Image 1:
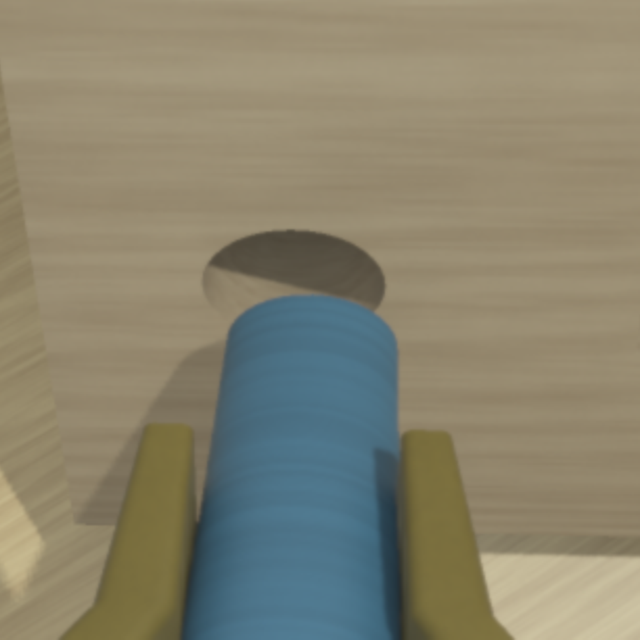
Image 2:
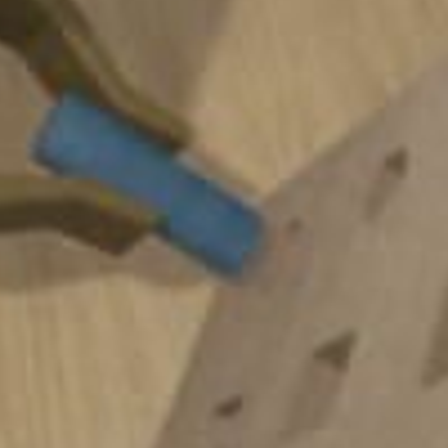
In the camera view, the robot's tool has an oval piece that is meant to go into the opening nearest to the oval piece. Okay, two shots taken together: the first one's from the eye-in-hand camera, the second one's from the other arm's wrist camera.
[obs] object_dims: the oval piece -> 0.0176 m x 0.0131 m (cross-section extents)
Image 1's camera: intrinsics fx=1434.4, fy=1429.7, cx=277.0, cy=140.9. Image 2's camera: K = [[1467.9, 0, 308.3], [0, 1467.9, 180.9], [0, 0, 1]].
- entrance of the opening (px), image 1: [293, 285]
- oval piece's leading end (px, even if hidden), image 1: [312, 343]
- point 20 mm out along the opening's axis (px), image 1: [284, 420]
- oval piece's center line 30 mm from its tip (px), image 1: [296, 563]
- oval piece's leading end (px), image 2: [243, 246]
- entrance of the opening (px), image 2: [279, 255]
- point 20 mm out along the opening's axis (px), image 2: [204, 214]
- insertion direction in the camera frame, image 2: [0.84, 0.48, 0.27]
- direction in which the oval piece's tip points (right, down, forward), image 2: [0.79, 0.51, 0.33]
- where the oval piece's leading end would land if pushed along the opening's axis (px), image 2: [276, 264]
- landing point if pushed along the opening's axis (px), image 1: [314, 286]
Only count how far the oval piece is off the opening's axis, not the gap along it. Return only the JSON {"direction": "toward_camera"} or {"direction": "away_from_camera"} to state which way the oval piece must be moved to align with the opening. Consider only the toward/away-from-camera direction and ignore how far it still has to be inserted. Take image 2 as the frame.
{"direction": "away_from_camera"}
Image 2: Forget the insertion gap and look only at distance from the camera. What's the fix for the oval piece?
Move it away from the camera.
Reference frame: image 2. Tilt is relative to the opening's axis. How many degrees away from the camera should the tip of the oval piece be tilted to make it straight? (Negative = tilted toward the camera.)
-3.9°
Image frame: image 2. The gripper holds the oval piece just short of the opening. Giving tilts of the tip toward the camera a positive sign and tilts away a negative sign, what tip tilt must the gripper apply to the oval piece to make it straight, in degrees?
+3.9°
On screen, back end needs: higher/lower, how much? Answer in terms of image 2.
Lower, 2.9°
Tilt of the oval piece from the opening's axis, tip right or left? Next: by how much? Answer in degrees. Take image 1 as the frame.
right, 1.0°
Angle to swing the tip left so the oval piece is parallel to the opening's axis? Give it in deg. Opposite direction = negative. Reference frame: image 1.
1.0
